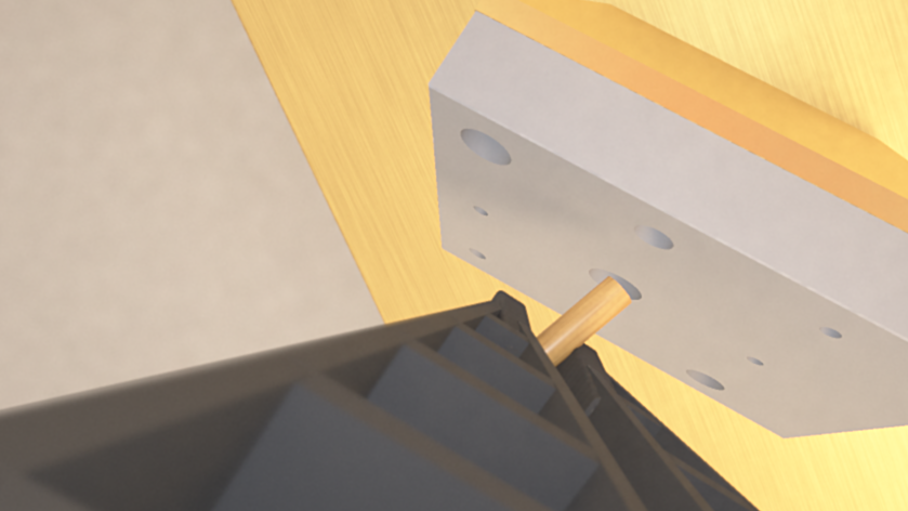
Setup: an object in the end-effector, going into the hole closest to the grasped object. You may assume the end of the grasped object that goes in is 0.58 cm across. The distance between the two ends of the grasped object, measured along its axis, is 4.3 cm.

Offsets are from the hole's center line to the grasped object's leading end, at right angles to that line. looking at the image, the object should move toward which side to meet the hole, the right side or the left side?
the right side

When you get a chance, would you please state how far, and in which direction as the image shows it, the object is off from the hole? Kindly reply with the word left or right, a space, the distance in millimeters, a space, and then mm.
left 0.8 mm

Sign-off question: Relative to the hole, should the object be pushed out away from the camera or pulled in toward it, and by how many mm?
In toward the camera, 2.4 mm

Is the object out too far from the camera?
Yes

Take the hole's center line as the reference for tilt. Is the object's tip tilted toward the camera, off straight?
Yes.

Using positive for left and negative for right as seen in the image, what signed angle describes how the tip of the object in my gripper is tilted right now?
-21°
